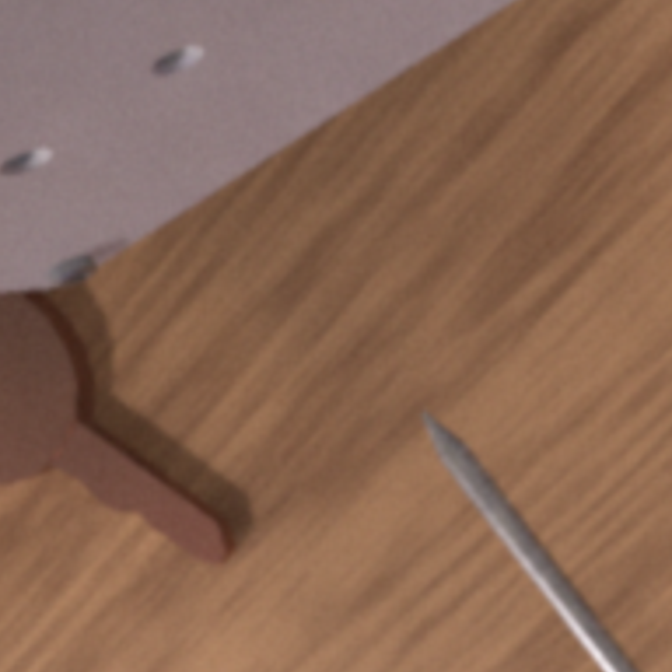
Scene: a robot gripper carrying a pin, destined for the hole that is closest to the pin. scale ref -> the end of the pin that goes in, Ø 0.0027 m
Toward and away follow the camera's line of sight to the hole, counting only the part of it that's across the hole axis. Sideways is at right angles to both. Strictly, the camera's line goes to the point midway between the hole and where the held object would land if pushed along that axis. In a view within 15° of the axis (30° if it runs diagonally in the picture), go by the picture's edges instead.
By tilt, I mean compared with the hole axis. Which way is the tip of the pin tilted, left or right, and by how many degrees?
Left, 4 degrees
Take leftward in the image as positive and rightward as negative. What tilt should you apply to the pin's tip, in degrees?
-4°
